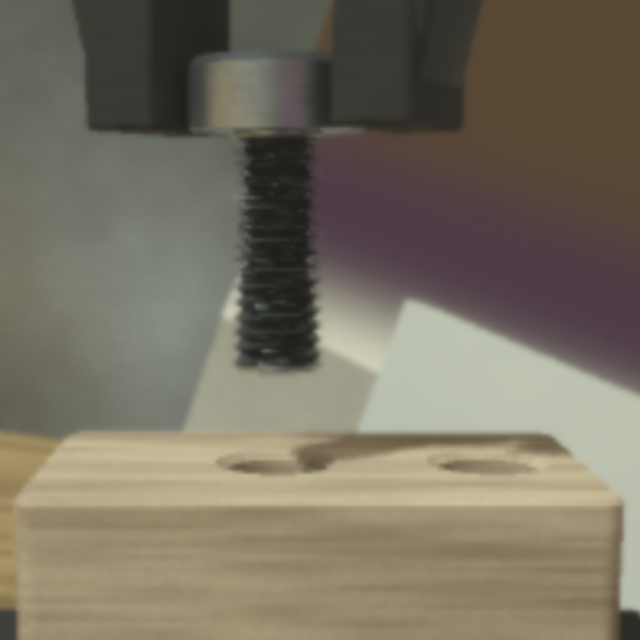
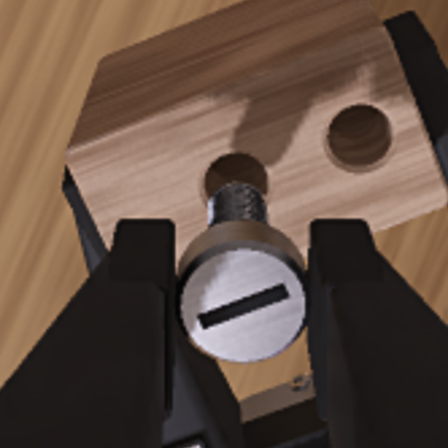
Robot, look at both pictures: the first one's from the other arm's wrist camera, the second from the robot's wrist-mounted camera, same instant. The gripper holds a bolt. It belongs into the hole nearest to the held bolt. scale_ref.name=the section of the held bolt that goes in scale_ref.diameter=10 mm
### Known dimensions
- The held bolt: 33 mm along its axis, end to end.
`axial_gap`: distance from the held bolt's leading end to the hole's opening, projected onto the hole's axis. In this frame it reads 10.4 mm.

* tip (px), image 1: [277, 367]
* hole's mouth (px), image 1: [277, 461]
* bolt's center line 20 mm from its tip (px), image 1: [277, 182]
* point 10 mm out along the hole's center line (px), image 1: [277, 372]
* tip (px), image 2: [237, 208]
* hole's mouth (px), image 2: [236, 185]
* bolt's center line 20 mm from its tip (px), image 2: [240, 263]
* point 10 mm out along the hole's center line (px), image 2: [237, 208]
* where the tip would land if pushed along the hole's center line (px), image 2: [236, 184]
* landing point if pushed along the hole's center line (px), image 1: [277, 461]
